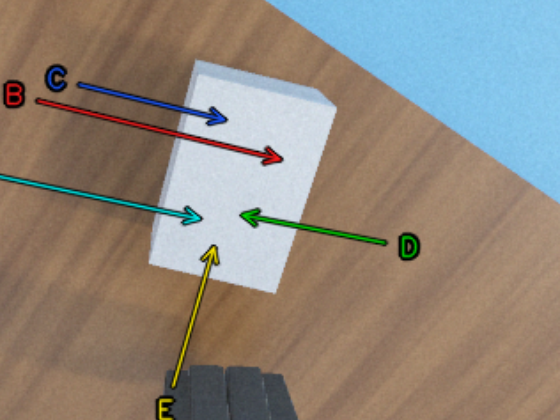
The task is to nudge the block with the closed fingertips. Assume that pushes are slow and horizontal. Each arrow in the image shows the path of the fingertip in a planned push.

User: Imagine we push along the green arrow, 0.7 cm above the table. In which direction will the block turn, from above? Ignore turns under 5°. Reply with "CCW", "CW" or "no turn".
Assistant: CW
